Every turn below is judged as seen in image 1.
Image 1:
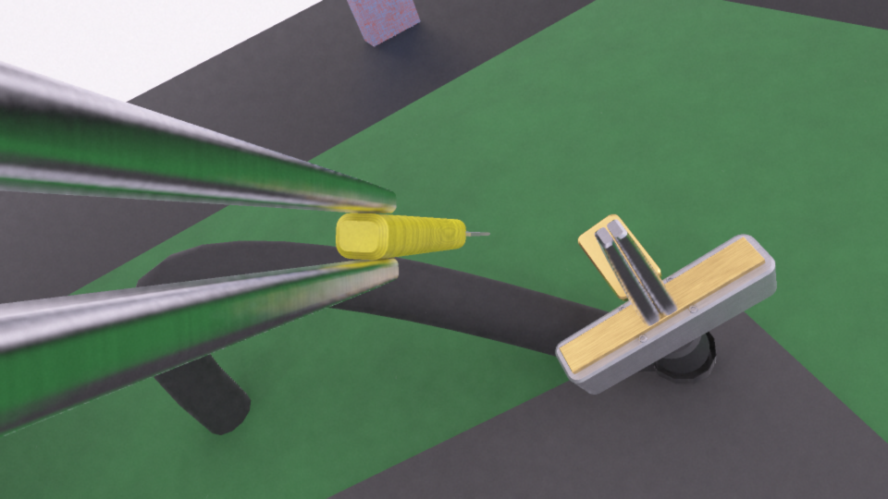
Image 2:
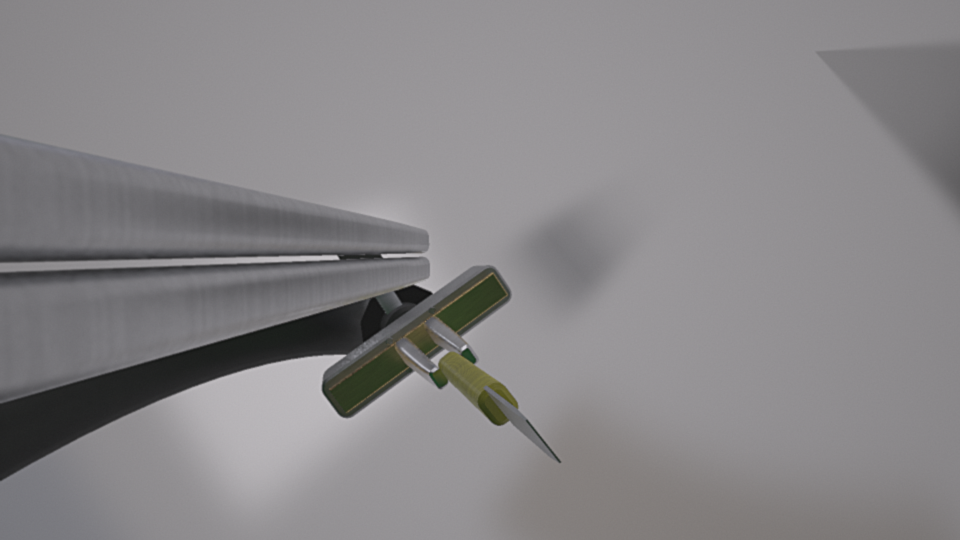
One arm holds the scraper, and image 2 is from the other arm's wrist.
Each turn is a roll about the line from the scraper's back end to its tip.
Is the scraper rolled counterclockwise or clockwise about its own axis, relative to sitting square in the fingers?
clockwise
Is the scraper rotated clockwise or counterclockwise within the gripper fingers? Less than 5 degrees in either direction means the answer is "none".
none
